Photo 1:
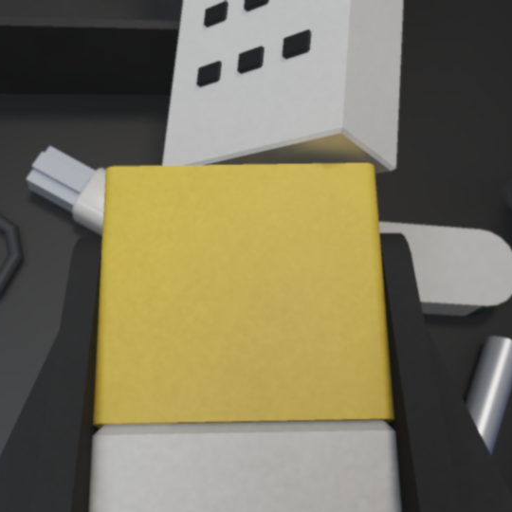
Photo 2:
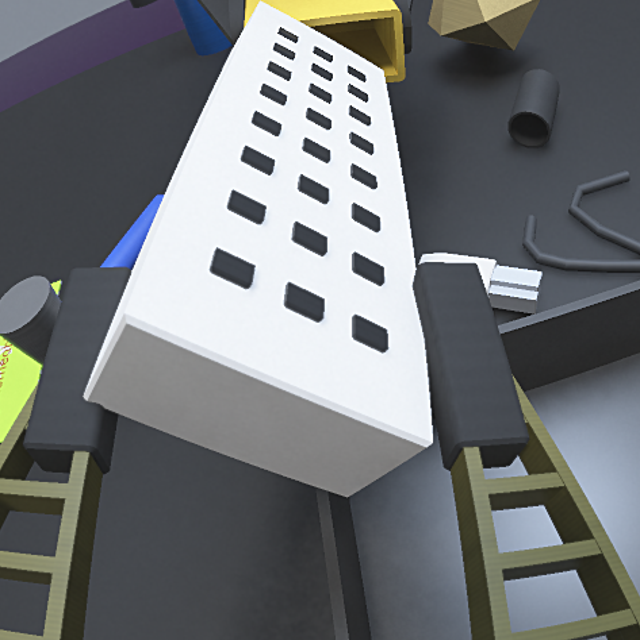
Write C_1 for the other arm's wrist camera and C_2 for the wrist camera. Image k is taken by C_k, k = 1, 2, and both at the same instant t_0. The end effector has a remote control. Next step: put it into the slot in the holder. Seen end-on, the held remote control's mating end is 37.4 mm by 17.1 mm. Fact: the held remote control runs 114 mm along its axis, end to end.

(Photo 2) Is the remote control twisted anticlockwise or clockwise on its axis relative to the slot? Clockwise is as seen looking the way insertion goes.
Clockwise

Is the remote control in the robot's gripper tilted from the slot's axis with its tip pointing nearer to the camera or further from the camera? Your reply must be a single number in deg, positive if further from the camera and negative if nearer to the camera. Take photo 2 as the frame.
4.8

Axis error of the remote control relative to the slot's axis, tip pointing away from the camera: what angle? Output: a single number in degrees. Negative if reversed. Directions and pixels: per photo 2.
4.8

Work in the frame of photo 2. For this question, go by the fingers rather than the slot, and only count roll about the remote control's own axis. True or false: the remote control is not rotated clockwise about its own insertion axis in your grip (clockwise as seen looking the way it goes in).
False

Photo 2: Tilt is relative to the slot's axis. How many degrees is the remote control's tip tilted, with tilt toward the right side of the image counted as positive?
5.8°

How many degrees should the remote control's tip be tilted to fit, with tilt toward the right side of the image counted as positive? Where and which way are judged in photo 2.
-5.8°
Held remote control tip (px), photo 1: [273, 172]
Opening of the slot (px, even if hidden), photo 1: [240, 194]
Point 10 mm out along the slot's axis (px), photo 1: [239, 142]
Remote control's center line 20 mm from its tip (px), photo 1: [282, 67]
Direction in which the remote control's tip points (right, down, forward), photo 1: [-0.09, 0.97, -0.24]
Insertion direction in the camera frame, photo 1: [0.02, 0.95, -0.31]
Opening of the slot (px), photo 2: [327, 54]
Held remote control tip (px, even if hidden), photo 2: [307, 59]
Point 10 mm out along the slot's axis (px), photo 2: [331, 68]
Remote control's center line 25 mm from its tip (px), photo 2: [302, 95]
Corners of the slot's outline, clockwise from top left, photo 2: [252, 35], [393, 16], [397, 74], [264, 92]
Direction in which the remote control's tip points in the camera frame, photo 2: [0.12, -0.71, 0.69]
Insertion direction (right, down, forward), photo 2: [0.00, -0.75, 0.66]
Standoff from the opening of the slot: 4 mm
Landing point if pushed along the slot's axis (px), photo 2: [306, 54]
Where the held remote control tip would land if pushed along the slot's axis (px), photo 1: [274, 191]

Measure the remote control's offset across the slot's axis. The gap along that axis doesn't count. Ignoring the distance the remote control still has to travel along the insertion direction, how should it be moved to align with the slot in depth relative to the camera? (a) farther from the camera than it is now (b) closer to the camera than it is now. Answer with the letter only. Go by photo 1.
a

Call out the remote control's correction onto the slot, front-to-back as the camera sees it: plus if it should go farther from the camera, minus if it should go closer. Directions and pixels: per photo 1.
+1 mm
